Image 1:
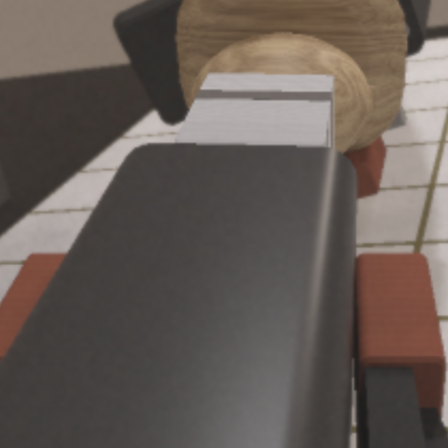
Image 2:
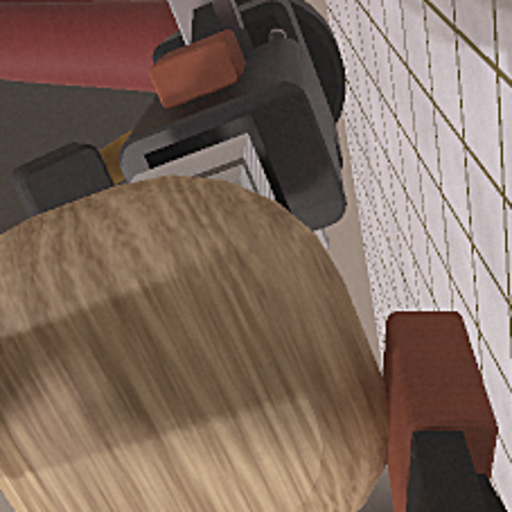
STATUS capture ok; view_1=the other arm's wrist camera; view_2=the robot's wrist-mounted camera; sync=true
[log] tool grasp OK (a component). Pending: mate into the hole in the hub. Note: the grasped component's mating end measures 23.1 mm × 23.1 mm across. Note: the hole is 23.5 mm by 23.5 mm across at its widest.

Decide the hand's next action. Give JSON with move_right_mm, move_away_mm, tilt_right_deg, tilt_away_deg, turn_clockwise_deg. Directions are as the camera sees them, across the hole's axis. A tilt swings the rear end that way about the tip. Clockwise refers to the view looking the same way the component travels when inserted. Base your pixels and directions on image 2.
{"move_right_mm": -0.1, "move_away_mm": -0.2, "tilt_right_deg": 0, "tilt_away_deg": 0, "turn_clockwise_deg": 0}
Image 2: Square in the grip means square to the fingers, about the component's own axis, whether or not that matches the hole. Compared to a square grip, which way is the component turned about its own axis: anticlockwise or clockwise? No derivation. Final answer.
anticlockwise
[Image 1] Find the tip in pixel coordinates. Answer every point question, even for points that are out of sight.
[252, 208]
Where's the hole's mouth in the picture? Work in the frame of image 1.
[240, 249]
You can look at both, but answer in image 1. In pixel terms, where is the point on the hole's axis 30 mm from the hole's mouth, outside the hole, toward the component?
[265, 156]
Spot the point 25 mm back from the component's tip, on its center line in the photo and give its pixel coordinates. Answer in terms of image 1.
[270, 140]
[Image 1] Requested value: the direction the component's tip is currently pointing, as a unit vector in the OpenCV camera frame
[-0.05, 0.49, -0.87]
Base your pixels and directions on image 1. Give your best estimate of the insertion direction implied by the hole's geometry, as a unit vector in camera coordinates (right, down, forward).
[-0.05, 0.49, -0.87]
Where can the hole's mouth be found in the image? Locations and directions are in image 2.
[219, 186]
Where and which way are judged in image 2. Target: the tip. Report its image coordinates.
[215, 206]
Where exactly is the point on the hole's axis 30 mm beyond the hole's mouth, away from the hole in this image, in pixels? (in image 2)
[206, 241]
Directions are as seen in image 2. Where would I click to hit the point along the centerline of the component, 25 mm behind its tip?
[203, 257]
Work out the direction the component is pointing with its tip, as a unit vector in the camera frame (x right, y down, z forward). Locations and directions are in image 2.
[-0.02, -0.38, 0.93]
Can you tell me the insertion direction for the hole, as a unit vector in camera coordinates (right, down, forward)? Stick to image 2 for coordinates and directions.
[-0.02, -0.38, 0.93]
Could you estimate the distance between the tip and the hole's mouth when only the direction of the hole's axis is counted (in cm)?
1.16
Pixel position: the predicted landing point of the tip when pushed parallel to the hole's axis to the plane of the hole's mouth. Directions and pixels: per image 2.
[219, 186]
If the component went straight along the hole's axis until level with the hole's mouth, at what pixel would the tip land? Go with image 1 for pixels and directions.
[241, 249]
